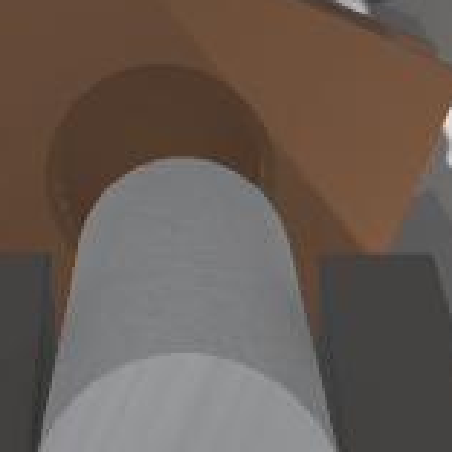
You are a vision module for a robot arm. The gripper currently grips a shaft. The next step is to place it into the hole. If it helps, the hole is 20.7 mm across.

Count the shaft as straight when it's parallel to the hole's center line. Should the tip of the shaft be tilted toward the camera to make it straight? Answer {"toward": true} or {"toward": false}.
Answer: {"toward": true}
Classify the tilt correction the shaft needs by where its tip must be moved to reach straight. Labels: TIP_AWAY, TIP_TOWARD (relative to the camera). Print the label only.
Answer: TIP_TOWARD
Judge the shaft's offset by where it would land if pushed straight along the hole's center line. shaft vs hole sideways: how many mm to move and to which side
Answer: 0.8 mm, left
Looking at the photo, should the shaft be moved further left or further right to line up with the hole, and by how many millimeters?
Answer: Further left, 0.8 mm
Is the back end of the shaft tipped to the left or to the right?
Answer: left
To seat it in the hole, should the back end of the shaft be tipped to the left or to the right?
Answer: right
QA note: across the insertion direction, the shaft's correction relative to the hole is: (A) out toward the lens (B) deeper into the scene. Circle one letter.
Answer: A
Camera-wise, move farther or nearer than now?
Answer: Nearer
